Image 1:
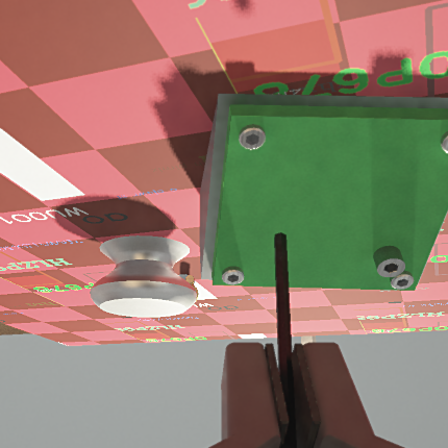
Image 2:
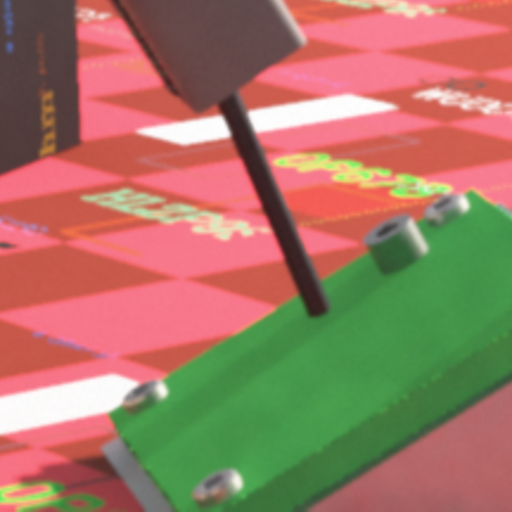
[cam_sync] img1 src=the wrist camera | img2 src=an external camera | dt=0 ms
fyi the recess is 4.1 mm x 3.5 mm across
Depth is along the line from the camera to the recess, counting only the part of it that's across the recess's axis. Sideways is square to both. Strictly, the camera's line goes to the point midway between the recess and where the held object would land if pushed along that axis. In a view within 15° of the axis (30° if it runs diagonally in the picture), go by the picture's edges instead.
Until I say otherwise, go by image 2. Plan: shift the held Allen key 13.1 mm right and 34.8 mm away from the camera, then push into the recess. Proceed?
Not yet. Tilt the held Allen key's back end 6 degrees left and 4 degrees away from the camera, pivoting on its tip. Then make that move, and guide it straight in.
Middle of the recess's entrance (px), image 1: [391, 268]
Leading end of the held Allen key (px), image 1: [280, 236]
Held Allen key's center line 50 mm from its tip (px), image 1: [287, 424]
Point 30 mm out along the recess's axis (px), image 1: [422, 359]
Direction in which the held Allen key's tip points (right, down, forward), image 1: [0.12, -0.72, 0.68]
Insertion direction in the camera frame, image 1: [0.04, -0.66, 0.75]
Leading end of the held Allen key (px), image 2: [320, 312]
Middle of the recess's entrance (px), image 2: [386, 229]
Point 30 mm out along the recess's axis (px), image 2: [282, 45]
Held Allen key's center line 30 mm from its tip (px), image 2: [233, 111]
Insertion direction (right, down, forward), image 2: [0.47, 0.85, 0.25]
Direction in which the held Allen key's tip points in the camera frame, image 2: [0.36, 0.88, 0.31]
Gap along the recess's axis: 5.7 mm
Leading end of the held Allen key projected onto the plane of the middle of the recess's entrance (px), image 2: [341, 349]
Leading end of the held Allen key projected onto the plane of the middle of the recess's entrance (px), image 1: [277, 220]

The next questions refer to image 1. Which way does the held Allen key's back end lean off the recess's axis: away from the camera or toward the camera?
Away

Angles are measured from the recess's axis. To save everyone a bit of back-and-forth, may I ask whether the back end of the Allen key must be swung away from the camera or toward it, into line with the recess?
Toward
